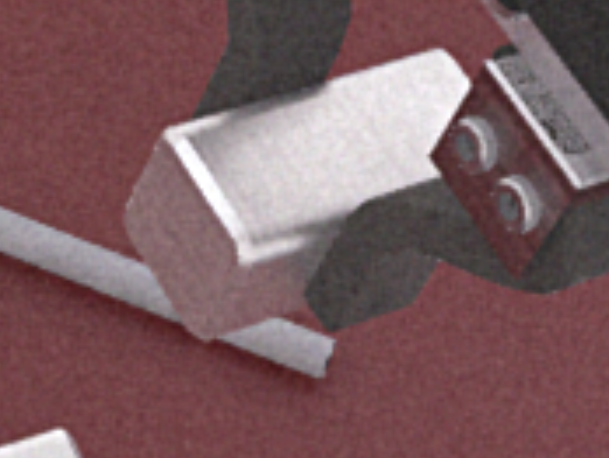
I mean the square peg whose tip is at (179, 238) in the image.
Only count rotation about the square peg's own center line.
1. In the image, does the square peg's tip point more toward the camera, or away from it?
toward
